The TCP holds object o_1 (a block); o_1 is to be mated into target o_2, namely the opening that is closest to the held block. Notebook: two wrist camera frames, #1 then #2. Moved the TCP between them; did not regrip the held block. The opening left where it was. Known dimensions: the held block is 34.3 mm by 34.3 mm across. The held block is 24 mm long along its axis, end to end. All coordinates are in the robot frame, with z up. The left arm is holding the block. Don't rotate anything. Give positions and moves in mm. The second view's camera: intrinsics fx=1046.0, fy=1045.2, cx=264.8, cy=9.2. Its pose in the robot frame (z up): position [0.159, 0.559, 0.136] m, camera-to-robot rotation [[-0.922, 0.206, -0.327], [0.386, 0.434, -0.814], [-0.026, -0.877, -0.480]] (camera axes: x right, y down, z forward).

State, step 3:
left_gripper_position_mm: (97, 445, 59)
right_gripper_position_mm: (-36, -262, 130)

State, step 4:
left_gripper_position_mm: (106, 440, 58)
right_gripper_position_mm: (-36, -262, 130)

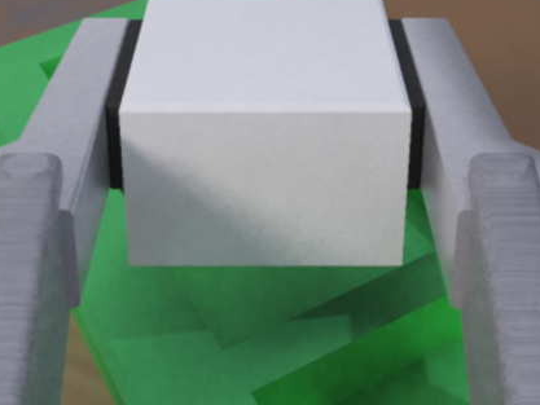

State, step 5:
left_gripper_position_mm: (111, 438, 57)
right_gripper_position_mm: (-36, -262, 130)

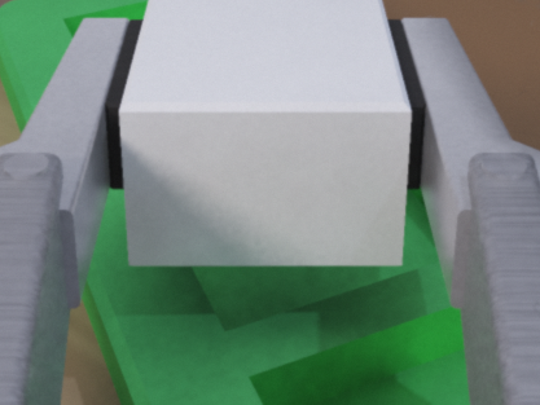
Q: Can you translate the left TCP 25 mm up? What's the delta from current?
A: (0, 0, 25)
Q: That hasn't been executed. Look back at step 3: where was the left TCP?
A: (97, 445, 59)
